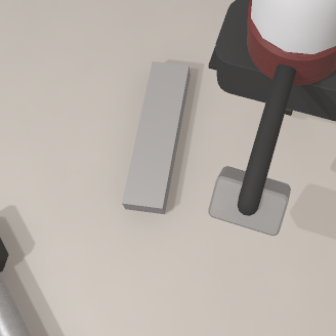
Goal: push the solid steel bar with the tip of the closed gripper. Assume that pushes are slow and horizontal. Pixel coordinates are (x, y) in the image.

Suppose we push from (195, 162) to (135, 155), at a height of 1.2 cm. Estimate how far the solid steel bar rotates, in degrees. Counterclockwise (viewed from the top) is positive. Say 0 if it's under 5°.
-33
